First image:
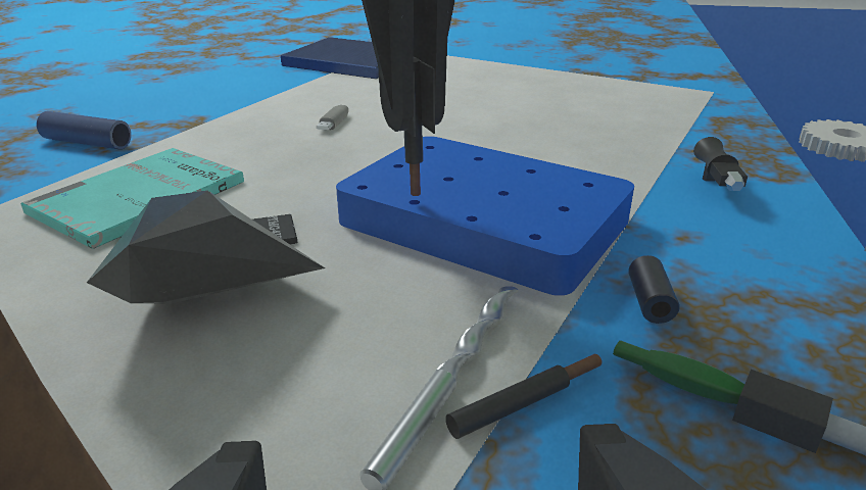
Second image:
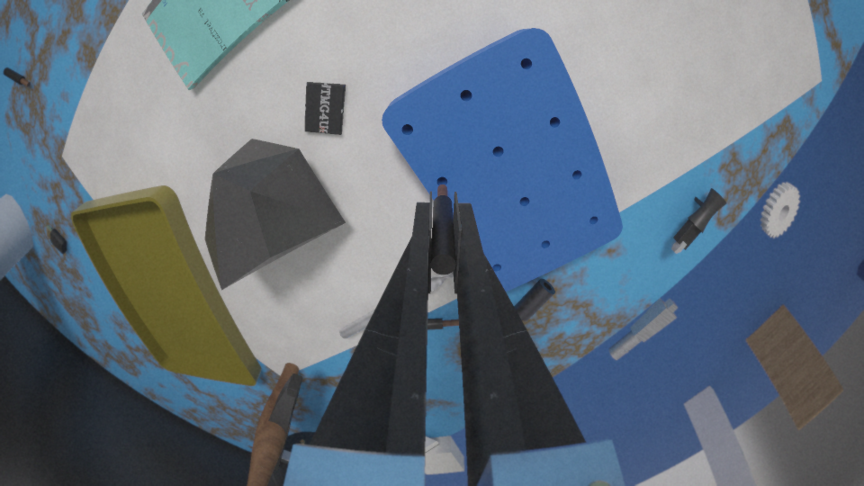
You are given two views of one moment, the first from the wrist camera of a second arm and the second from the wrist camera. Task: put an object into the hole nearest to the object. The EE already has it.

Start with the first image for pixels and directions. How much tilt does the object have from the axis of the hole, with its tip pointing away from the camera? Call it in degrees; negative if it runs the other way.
-1

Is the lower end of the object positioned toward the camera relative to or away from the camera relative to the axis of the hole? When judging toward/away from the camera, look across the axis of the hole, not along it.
Toward

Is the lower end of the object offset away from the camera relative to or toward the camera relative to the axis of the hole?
Toward
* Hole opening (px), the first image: (414, 202)
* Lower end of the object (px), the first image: (415, 194)
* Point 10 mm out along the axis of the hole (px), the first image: (414, 179)
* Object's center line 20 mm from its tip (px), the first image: (413, 146)
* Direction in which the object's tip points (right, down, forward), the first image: [0.03, 0.87, 0.50]
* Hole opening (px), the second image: (442, 181)
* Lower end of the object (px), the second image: (442, 188)
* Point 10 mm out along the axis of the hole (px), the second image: (442, 191)
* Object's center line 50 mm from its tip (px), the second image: (443, 258)
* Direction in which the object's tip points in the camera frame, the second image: [0.02, -0.53, 0.84]
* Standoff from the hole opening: 0.0042 m
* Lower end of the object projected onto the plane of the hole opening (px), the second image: (442, 184)
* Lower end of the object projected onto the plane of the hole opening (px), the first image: (415, 203)
